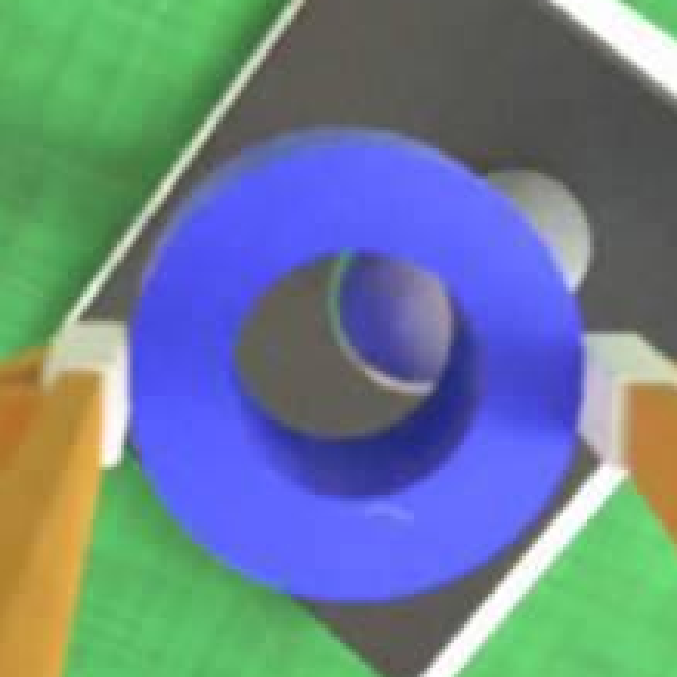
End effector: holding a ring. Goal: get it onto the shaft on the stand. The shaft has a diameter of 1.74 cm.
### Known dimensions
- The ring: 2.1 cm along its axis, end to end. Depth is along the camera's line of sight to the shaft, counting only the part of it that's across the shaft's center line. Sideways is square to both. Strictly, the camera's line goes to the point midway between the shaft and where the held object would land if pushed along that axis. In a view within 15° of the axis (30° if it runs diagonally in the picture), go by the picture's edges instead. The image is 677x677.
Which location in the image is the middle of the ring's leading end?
(339, 328)
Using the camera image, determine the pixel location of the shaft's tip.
(412, 305)
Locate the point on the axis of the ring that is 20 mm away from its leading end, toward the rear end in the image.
(355, 374)
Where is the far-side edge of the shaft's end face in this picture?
(348, 343)
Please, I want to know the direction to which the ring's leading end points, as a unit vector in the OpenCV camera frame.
[-0.01, -0.11, 0.99]
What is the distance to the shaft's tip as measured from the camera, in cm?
17.7 cm
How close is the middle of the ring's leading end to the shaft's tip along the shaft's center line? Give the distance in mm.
8.0 mm
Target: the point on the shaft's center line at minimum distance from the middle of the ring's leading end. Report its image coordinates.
(388, 319)
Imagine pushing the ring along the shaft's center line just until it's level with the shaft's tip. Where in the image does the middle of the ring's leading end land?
(364, 313)
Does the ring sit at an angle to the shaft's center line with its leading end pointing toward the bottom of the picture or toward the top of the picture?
Up
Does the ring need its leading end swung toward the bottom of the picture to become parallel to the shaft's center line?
Yes
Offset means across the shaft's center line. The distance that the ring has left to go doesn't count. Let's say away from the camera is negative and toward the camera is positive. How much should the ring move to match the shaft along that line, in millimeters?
+4.6 mm
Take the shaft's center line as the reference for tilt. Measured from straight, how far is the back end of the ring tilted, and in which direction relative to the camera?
18°, toward the camera
